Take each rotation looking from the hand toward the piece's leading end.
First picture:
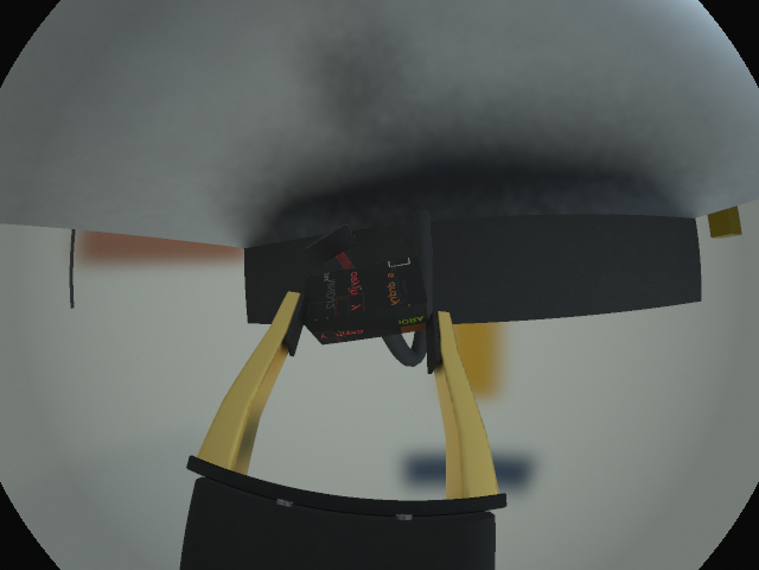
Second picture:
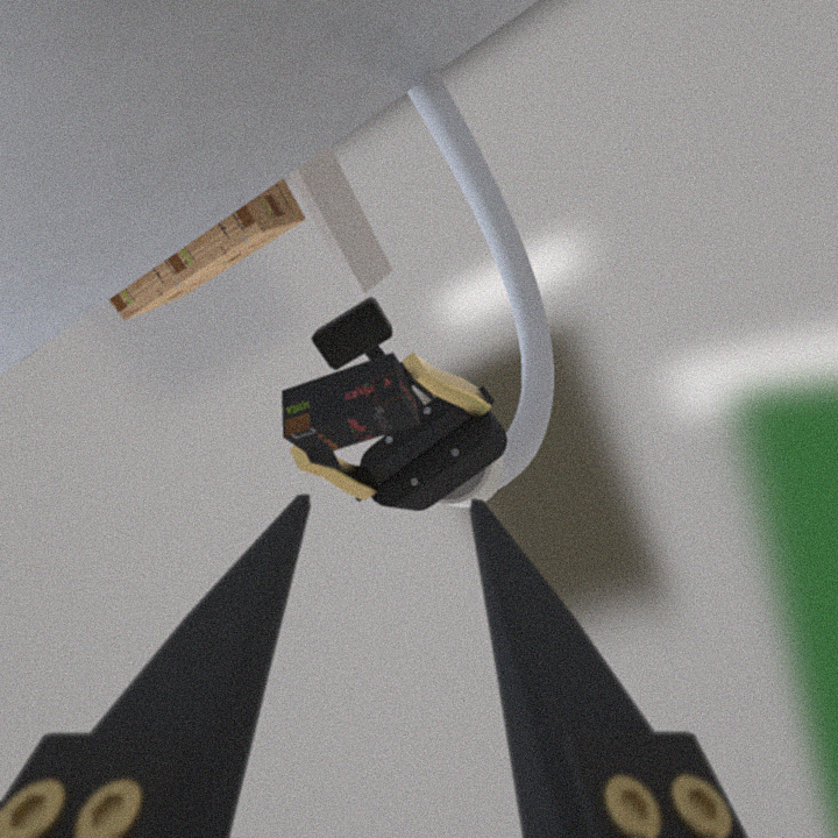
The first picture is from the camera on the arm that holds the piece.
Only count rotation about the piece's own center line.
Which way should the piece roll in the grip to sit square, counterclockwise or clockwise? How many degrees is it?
clockwise, 17°
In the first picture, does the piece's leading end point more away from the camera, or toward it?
away
